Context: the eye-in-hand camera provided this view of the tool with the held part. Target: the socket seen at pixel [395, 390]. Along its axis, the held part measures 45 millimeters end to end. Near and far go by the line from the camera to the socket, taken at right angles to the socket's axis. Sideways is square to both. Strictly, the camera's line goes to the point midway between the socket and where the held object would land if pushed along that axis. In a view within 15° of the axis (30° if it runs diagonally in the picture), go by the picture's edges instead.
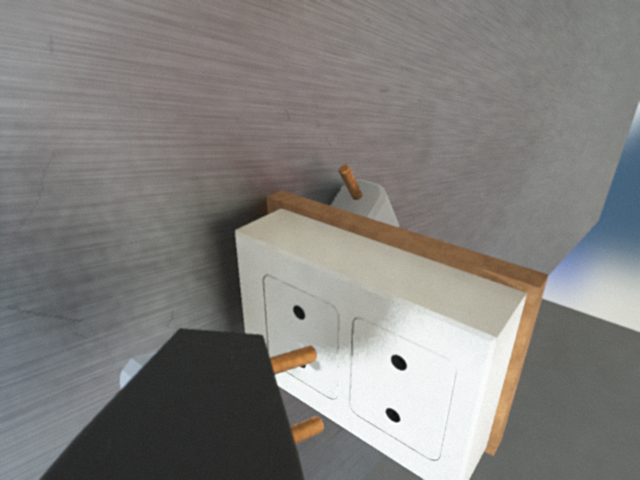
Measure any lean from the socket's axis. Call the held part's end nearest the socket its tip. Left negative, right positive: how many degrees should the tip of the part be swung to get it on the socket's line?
-19.0°
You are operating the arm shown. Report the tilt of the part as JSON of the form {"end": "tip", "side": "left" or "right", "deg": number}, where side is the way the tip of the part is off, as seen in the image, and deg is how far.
{"end": "tip", "side": "right", "deg": 19.0}
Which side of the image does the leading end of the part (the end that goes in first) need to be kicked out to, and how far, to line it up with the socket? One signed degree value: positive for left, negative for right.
19.0°
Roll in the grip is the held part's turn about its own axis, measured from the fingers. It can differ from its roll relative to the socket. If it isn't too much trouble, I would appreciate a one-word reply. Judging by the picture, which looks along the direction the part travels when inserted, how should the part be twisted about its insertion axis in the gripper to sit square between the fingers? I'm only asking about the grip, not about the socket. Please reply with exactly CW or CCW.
CW
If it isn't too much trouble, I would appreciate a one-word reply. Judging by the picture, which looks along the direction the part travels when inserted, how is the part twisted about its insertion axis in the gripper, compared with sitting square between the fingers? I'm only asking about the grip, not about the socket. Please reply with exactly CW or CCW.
CCW
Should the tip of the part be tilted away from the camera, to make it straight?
No
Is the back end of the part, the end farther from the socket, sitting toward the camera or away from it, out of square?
Toward the camera
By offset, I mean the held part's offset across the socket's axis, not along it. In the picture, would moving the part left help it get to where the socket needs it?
No
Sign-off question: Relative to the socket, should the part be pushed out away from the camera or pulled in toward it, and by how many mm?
In toward the camera, 7.8 mm
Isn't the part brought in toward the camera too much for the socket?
No
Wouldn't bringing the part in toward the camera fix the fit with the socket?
Yes
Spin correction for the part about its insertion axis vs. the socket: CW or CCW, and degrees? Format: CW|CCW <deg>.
CW 21.5
